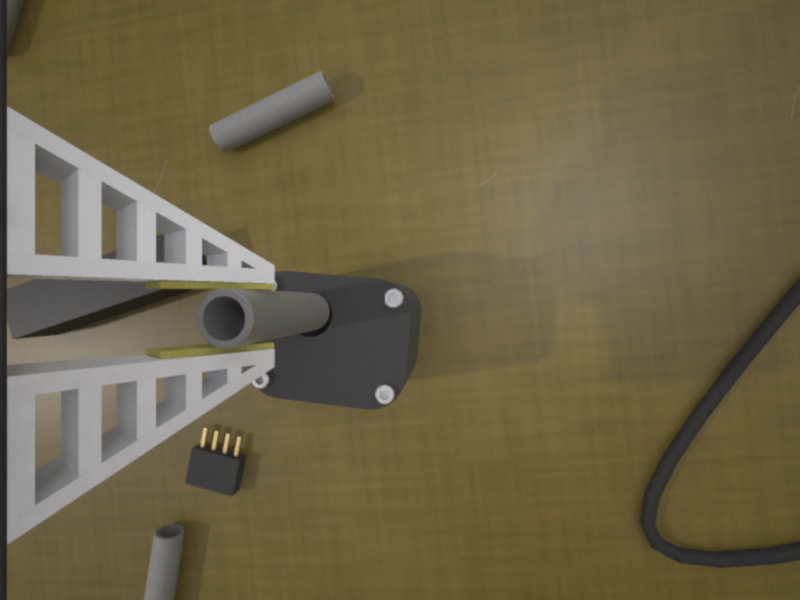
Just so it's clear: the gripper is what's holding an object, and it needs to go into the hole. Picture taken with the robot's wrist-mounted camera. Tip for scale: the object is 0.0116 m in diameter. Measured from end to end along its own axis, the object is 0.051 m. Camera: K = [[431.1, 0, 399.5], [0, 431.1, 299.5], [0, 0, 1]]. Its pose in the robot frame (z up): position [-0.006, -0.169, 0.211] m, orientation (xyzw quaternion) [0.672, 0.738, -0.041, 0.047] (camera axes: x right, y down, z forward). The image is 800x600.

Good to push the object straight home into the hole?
Yes. It's lined up and straight, so slide it straight in.
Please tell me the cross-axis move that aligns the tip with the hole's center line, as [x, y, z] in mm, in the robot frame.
[1.0, -0.7, 0.0]
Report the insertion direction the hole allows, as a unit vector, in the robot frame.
[0.00, 0.00, -1.00]
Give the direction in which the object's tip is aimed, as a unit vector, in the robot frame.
[0.00, 0.00, -1.00]
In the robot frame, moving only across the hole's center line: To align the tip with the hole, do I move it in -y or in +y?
-y
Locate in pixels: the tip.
[311, 311]
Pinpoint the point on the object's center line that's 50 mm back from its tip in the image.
[225, 318]
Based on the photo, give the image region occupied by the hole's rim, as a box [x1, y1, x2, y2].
[288, 291, 332, 337]
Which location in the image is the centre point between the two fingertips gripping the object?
[264, 315]
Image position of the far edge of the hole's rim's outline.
[288, 316]
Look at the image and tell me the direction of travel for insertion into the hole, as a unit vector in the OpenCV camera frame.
[0.12, 0.00, 0.99]
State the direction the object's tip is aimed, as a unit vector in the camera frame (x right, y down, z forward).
[0.12, 0.00, 0.99]
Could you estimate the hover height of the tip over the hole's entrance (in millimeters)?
1.2 mm
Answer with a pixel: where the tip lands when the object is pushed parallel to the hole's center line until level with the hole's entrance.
[312, 311]
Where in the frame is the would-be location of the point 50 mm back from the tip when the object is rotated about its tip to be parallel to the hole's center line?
[225, 319]
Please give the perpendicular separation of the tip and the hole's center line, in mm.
1.2 mm
